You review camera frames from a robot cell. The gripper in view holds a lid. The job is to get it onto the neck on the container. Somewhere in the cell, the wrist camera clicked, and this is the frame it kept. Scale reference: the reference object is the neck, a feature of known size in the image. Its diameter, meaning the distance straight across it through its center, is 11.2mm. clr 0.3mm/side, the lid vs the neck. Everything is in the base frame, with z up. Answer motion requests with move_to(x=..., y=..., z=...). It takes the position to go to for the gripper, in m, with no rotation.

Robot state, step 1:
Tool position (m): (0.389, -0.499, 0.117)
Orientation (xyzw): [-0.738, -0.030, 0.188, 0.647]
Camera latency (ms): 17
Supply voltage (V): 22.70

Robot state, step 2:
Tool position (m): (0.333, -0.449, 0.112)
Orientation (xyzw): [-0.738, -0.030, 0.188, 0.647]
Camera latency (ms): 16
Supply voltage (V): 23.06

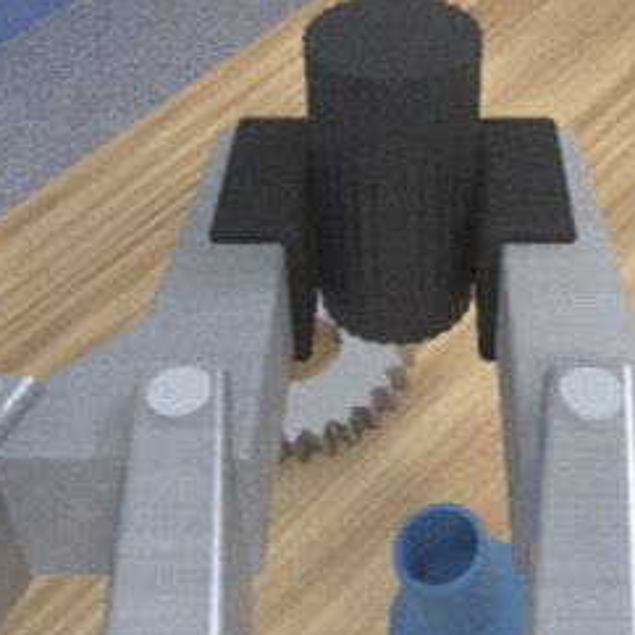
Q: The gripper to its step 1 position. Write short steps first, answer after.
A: Now at (0.333, -0.449, 0.112)
Move by (0.056, -0.050, 0.005)
x: 0.333 + 0.056 = 0.389
y: -0.449 - 0.050 = -0.499
z: 0.112 + 0.005 = 0.117
=> move_to(x=0.389, y=-0.499, z=0.117)
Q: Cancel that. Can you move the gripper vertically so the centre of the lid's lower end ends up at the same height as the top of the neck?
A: move_to(x=0.333, y=-0.449, z=0.083)
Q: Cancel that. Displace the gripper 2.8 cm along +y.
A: move_to(x=0.333, y=-0.421, z=0.112)
